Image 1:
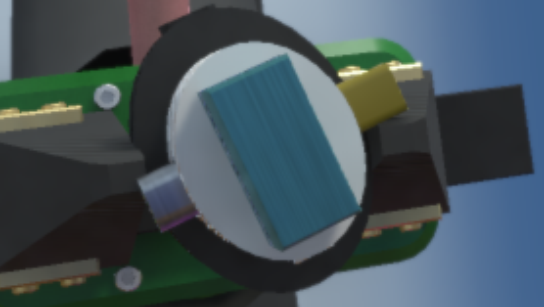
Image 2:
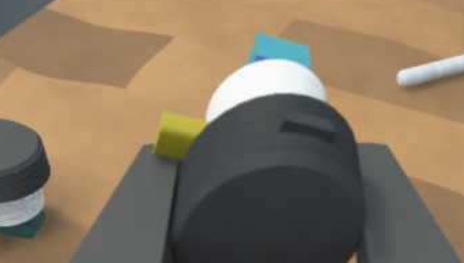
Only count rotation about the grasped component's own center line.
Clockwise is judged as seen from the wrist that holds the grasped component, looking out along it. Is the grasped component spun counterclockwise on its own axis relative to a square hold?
no

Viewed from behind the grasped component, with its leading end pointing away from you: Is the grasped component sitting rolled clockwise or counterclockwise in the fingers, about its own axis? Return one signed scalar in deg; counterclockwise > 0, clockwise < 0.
-18

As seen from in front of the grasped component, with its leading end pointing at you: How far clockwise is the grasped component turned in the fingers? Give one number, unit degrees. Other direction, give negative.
-18

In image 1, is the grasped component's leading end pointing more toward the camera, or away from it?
toward

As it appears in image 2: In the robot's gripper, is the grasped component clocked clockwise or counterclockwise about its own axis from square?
clockwise
